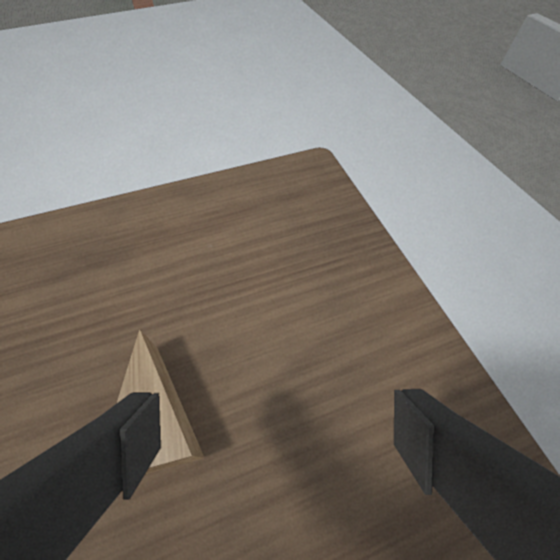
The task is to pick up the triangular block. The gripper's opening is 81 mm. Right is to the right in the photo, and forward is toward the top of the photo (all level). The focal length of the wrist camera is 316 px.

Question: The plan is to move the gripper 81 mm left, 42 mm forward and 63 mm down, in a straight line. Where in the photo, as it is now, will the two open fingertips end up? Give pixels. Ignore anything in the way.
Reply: (69, 357) and (208, 355)

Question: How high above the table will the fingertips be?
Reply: 14 mm

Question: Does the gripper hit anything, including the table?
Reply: No
